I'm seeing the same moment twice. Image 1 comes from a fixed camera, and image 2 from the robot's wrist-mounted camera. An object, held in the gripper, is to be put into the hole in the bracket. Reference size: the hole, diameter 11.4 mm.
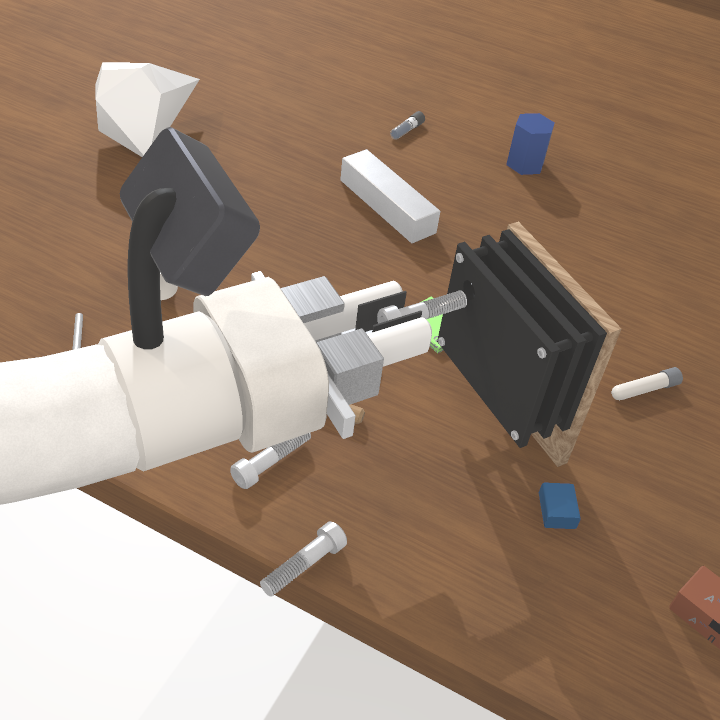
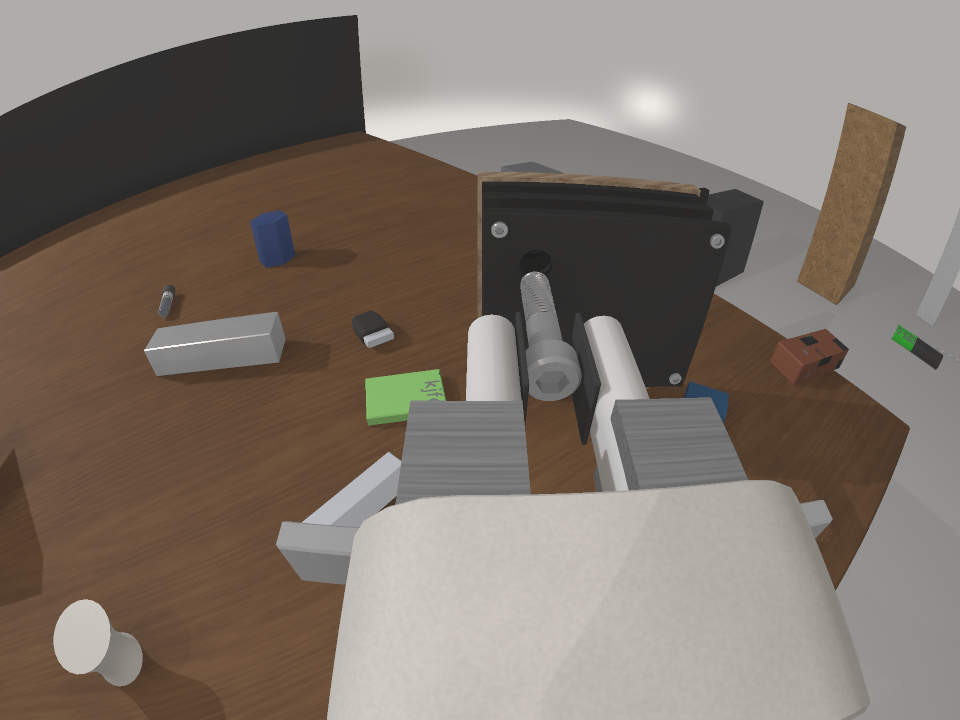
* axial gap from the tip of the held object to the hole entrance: 2.7 mm
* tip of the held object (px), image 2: (534, 283)
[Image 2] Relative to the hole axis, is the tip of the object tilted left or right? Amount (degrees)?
0 degrees
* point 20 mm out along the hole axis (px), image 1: (437, 299)
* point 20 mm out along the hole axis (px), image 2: (542, 295)
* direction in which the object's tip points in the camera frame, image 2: [0.00, -0.64, 0.77]
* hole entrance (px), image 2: (536, 264)
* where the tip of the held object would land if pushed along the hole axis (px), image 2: (533, 279)
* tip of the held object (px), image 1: (462, 298)
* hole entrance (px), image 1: (469, 290)
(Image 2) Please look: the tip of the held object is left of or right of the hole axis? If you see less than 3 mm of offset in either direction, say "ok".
ok
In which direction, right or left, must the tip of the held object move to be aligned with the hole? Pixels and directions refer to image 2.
right
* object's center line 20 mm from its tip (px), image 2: (540, 316)
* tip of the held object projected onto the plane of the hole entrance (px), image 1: (466, 297)
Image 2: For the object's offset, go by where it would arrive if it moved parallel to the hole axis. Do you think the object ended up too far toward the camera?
No
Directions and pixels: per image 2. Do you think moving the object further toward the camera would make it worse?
No
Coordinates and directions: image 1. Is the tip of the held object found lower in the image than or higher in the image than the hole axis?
lower
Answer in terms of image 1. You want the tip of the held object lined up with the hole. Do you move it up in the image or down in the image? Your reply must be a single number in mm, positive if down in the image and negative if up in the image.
-3.5
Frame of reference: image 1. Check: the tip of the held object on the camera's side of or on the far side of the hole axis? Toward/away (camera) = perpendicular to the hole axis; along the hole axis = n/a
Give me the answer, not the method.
far side
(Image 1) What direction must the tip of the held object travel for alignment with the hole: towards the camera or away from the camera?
towards
